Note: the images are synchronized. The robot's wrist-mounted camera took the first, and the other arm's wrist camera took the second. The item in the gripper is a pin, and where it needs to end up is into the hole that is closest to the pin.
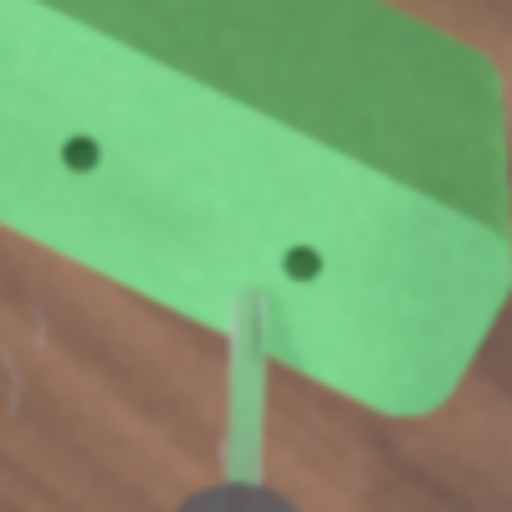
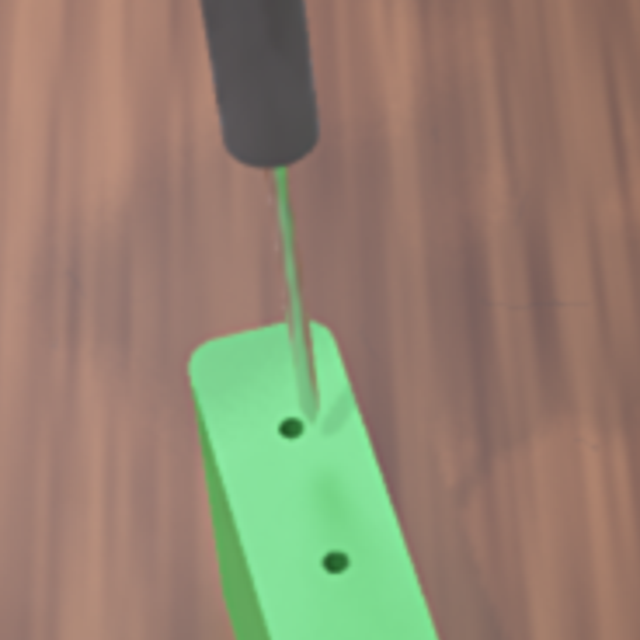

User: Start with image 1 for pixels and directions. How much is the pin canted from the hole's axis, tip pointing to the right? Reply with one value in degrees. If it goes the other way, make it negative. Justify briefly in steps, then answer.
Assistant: Tip at (250,284)
30 mm back along its center line: (241,475)
If it were straight, that would be at (215,478)
The difference has a component of 25.0 px to the right
At about 18.26 px/mm, that's 25.0 / 18.26 = 1.4 mm
Its back end leans asin(1.4 / 30) = 3° that way, so its tip points to the left
=> -3
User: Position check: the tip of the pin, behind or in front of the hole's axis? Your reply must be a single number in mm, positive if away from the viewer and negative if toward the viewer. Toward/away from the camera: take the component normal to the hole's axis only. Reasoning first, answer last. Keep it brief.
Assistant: Image 1: tip at (250,284), hole at (302,264)
Image 2: tip at (312,425), hole at (291,428)
Let g be the gap along the axis, d the offset away from image 1's camera, and s the offset to the right in image 1
s ≈ -3.2 mm
In image 1 it looks 1.7 mm out along the axis: 0.35 g + 0.94 d + 0.02 s = 1.7
In image 2 it looks 0.1 mm out along the axis: 0.59 g + 0.39 d + 0.71 s = 0.1
Solving: g = 3.7 mm, d = 0.5 mm
=> 0.5
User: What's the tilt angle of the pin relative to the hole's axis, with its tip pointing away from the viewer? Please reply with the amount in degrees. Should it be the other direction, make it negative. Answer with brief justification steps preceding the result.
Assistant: Tip at (250,284)
30 mm back along its center line: (241,475)
If it were straight, that would be at (215,478)
The difference has a component of 6.9 px toward the viewer
At about 16.69 px/mm, that's 6.9 / 16.69 = 0.4 mm
Its back end leans asin(0.4 / 30) = 1° that way, so its tip points away from the viewer
=> 1
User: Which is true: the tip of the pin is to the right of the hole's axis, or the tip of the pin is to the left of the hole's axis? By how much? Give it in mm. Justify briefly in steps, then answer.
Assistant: Tip at (250,284), hole at (302,264)
Gap along the axis ≈ 3.7 mm
Pushed straight in, it lands at (253,264)
Its miss has a component of 47.9 px to the left
Scale that way ≈ 15.19 px/mm
Offset = 47.9 / 15.19 = 3.2 mm
=> Left, 3.2 mm
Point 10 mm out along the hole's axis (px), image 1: (294,319)
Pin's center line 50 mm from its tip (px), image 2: (258,44)
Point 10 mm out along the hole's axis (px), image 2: (285,366)
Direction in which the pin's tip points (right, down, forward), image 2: [0.04, 0.57, 0.82]
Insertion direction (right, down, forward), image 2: [0.00, 0.55, 0.84]
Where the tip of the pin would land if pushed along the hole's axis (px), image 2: (314,447)
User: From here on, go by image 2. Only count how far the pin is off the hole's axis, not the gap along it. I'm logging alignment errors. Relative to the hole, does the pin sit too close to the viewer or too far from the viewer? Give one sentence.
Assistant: It sits too close to the viewer.
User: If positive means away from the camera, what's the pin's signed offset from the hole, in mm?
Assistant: -2.5 mm
